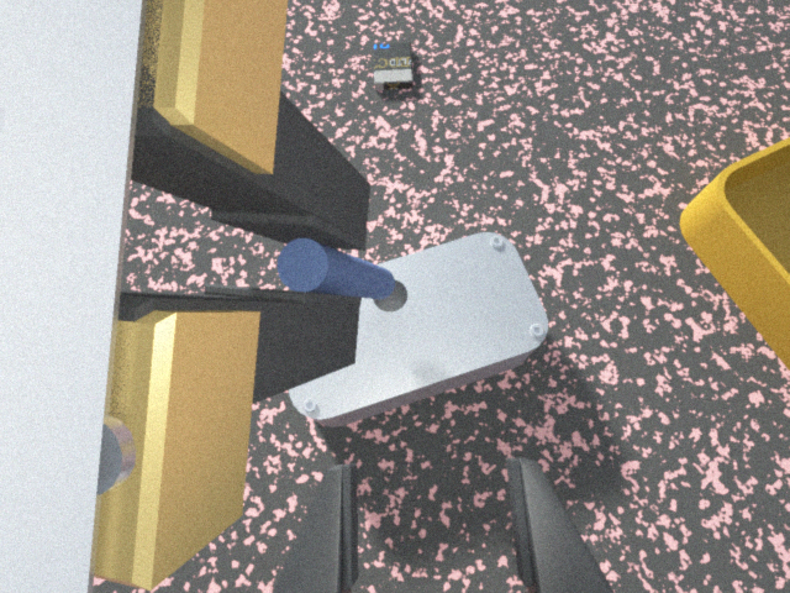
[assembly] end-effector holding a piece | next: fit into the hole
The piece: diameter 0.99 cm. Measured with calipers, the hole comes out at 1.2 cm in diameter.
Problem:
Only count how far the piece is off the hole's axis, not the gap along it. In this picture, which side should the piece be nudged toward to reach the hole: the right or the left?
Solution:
It should be nudged toward the right.
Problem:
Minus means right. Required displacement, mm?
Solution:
-3 mm
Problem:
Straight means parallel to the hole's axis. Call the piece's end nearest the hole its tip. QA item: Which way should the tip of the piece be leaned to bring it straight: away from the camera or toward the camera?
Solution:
The tip should be leaned 17° toward the camera.
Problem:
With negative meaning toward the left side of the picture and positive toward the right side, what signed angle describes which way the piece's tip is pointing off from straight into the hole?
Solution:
+12°
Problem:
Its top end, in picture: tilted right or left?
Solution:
left
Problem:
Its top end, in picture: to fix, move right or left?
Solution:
right
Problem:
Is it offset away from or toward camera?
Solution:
Toward
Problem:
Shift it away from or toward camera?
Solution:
Away
